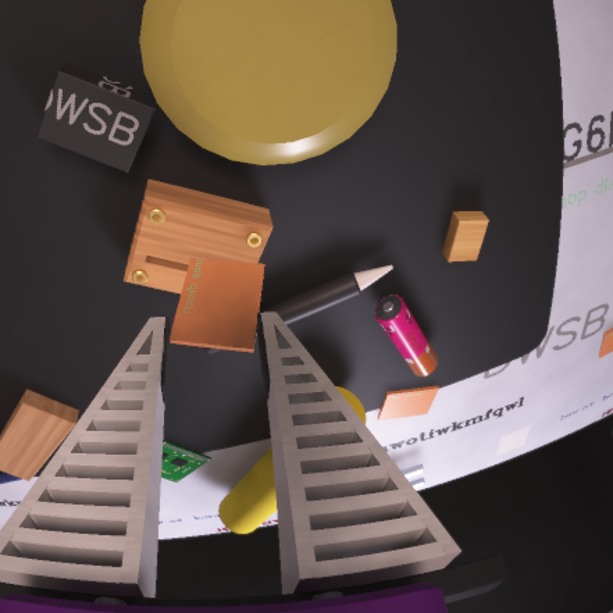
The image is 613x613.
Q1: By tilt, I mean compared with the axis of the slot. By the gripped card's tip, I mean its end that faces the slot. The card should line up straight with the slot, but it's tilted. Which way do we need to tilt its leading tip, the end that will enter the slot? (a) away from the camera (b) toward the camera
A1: a
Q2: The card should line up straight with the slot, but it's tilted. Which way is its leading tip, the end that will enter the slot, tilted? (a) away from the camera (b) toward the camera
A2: b
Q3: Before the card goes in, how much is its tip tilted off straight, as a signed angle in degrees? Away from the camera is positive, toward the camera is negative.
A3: -12°
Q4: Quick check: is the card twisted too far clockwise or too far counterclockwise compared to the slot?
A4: counterclockwise
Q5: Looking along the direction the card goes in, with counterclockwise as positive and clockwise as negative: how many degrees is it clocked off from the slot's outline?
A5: 19°
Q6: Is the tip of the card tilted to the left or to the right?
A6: The tip is tilted to the right.
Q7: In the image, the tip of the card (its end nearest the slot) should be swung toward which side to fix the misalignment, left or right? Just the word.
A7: left
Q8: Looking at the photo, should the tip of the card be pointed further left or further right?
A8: It should be pointed further left.
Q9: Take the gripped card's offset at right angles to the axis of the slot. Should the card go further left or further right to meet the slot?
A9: left
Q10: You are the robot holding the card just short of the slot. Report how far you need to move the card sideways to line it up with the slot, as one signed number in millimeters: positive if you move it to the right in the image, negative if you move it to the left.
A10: -16.7 mm
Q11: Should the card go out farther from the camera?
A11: Yes
